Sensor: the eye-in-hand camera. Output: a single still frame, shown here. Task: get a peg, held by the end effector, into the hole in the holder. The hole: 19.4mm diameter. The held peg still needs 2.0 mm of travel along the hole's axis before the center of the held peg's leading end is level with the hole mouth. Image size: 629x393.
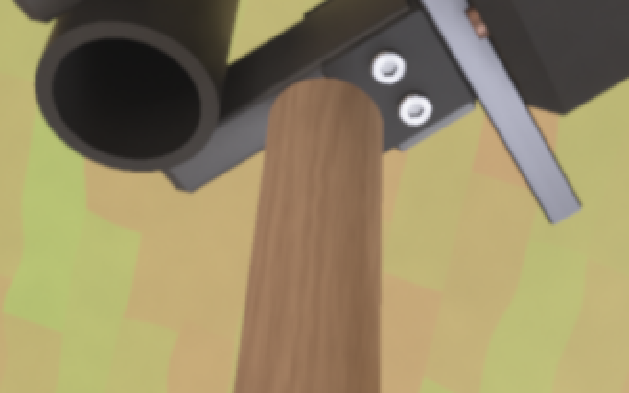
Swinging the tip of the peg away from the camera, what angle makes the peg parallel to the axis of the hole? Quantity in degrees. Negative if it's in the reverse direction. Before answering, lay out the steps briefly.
Tip at (325, 126)
30 mm back along its center line: (315, 276)
If it were straight, that would be at (315, 276)
The difference has a component of 0.0 px towards the camera
At about 6.38 px/mm, that's 0.0 / 6.38 = 0.0 mm
Its rear end leans asin(0.0 / 30) = 0° that way
=> 0
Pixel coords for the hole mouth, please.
(127, 101)
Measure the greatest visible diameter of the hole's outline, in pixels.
154
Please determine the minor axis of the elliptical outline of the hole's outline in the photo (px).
118
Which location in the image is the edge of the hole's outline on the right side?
(201, 116)
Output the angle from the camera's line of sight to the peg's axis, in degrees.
35
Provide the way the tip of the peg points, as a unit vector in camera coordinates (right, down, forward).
[-0.06, -0.70, 0.71]
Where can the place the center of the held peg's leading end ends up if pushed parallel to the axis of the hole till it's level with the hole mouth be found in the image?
(326, 117)
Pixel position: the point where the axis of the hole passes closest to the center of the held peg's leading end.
(125, 109)
